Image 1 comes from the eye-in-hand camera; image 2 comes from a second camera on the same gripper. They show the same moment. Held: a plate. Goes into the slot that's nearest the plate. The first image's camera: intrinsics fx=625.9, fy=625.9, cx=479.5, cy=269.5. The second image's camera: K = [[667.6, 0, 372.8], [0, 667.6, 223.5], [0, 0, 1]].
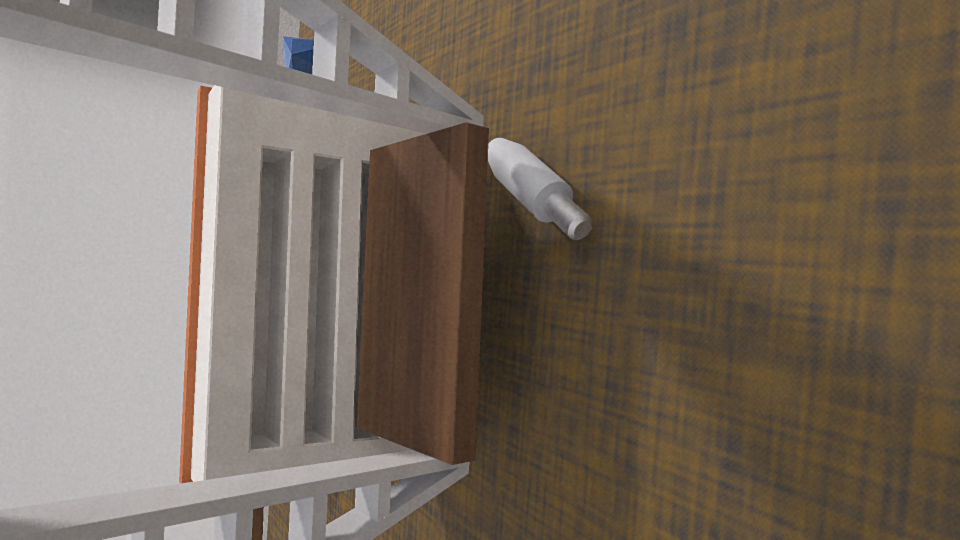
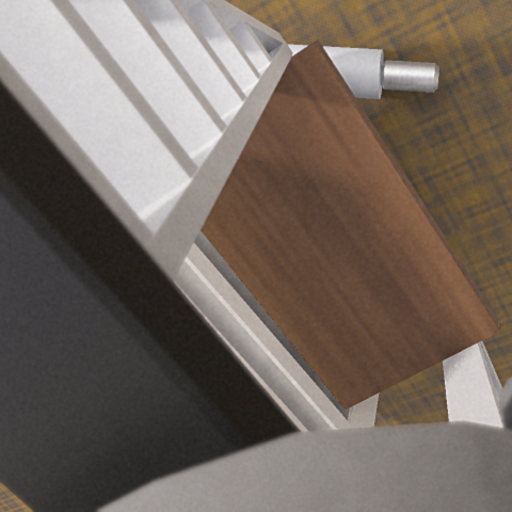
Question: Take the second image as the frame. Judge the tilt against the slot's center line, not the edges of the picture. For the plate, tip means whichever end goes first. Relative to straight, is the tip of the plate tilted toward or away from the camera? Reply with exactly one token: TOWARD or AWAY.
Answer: TOWARD
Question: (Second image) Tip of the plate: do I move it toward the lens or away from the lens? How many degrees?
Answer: Away from the lens, 8°
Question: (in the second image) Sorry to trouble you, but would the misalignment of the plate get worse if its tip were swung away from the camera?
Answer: No
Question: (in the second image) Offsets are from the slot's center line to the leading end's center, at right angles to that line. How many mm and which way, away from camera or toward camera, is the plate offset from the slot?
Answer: 1.0 mm toward the camera.
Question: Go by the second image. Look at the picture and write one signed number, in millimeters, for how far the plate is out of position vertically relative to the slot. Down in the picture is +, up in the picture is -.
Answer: -2.4 mm
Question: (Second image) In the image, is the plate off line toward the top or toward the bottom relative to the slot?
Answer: Toward the top
